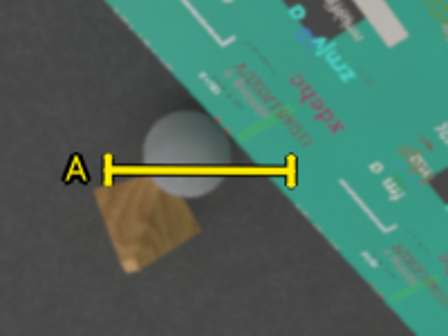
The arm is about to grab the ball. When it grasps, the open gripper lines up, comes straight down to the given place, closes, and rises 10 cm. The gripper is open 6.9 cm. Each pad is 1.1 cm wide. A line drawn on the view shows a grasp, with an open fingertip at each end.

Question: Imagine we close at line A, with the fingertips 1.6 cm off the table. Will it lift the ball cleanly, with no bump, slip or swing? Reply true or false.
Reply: true
